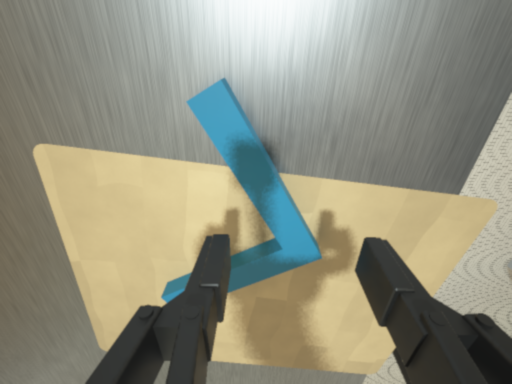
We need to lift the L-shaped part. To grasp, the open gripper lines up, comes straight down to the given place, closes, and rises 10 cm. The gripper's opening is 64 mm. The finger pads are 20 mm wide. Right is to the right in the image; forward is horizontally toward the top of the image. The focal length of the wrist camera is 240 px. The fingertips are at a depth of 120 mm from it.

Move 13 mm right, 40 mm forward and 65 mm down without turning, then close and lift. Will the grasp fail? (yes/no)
yes

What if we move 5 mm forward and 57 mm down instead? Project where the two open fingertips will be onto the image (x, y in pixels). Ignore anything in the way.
(239, 189) and (331, 191)

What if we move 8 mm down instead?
(232, 241) and (353, 243)
